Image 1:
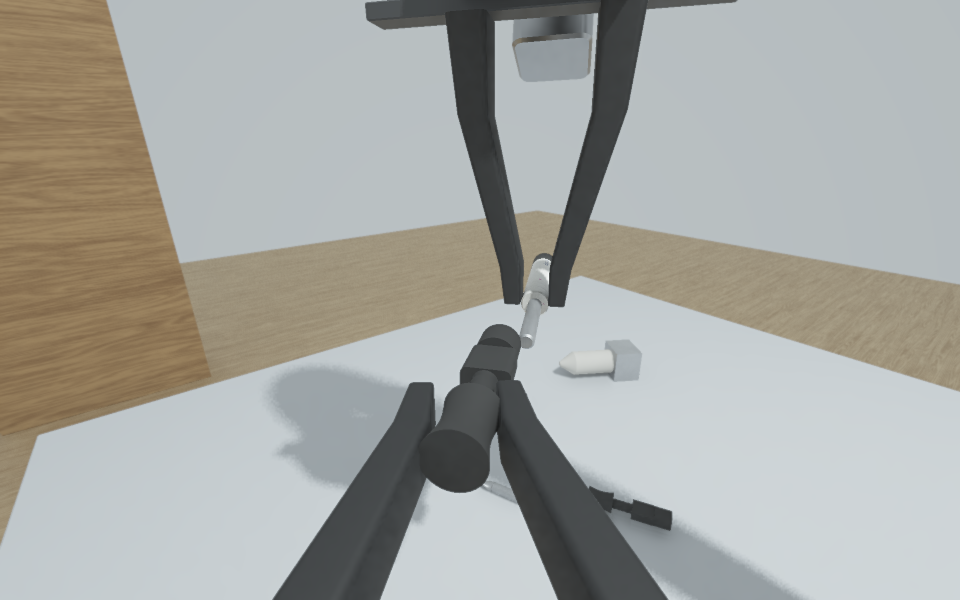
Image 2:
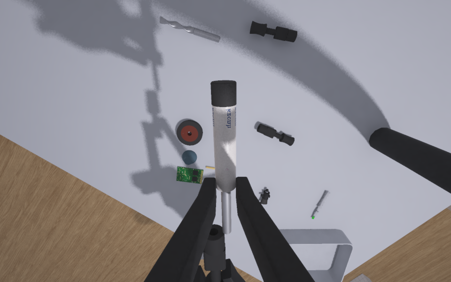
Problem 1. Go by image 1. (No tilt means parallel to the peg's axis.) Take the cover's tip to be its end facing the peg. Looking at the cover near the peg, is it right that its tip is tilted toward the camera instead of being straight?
No
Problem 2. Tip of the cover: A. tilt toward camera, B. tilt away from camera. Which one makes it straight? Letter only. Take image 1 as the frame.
A
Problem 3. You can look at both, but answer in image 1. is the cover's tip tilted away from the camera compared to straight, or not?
yes
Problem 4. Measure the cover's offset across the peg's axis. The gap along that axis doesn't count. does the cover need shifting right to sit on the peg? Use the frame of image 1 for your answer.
yes
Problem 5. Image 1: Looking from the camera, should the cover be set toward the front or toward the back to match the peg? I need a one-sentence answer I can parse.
It should be set toward the front.
